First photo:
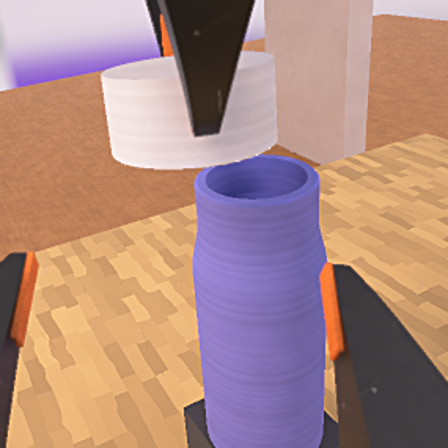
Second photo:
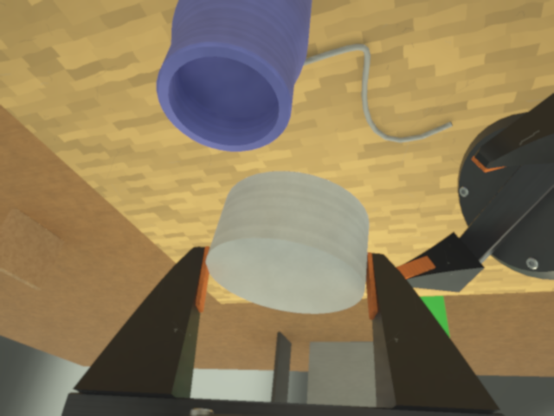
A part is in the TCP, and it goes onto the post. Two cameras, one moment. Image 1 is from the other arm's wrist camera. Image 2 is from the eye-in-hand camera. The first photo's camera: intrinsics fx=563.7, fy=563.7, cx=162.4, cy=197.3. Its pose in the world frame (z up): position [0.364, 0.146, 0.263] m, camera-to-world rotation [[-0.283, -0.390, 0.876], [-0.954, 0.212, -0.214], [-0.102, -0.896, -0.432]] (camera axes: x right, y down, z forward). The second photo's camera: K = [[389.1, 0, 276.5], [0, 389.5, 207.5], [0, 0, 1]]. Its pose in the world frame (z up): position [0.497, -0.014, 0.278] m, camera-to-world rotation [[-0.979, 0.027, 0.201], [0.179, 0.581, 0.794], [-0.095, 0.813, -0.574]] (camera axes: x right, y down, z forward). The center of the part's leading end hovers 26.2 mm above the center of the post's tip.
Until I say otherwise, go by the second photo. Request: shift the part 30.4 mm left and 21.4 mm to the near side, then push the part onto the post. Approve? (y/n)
No. Tilt the part's tail end 5.4° right, pivoting on its leading end. Then make that move, and slide it straight on.
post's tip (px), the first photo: (255, 176)
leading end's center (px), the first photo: (193, 144)
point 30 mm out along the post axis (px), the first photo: (253, 97)
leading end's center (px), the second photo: (295, 218)
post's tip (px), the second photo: (223, 106)
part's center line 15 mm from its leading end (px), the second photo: (288, 256)
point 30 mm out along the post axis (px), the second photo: (206, 174)
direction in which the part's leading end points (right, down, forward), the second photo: [0.19, -0.80, 0.57]
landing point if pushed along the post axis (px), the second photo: (300, 162)
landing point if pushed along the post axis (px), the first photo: (200, 219)
